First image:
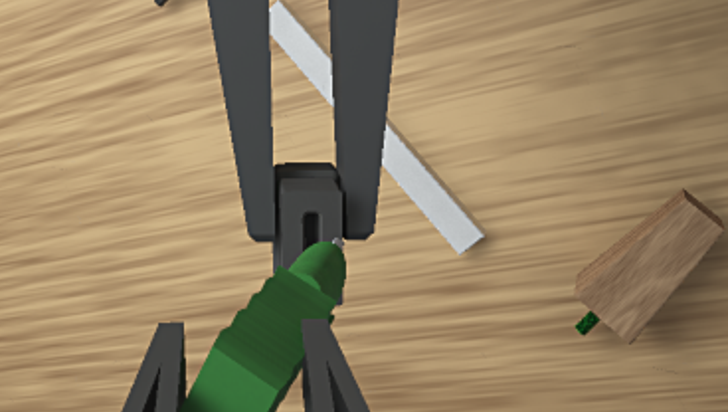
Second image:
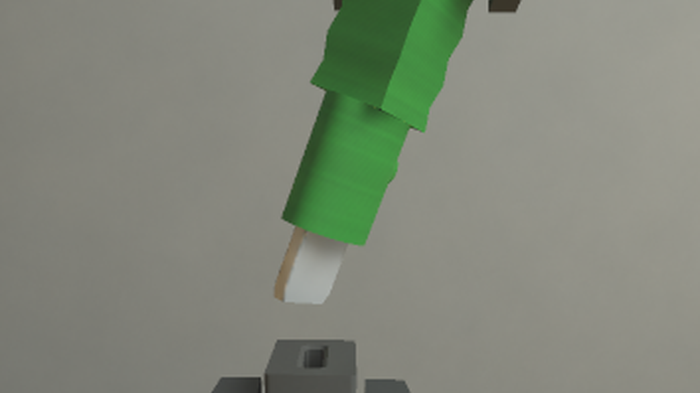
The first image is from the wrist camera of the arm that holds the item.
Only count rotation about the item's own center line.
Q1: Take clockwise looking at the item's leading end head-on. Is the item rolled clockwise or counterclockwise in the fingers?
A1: counterclockwise
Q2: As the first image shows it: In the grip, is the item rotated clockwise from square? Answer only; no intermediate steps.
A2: yes
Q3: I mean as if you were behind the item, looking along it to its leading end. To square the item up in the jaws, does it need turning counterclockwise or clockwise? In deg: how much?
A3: 27.7 degrees counterclockwise
